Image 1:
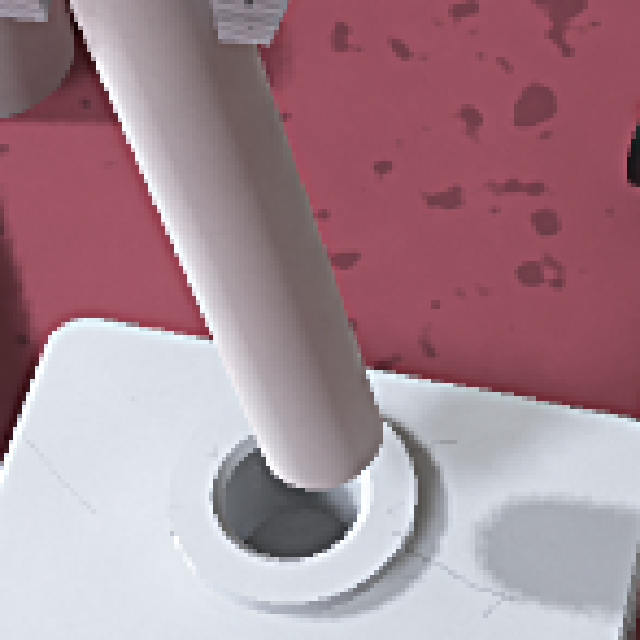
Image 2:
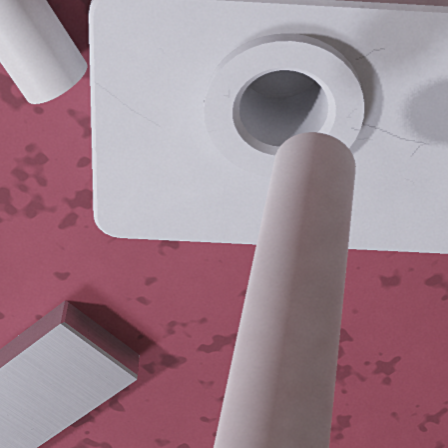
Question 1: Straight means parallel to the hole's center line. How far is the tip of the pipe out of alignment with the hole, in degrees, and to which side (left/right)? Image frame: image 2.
8.6 degrees, right
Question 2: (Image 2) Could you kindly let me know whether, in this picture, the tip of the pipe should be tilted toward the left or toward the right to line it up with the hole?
The tip should be tilted toward the left.
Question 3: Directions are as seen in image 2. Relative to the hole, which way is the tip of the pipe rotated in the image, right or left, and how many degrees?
Right, 8.6 degrees
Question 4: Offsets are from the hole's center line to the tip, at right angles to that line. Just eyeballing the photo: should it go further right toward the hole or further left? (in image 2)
It should go further left.
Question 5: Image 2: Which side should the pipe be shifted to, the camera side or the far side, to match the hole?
The camera side, 1.7 mm.
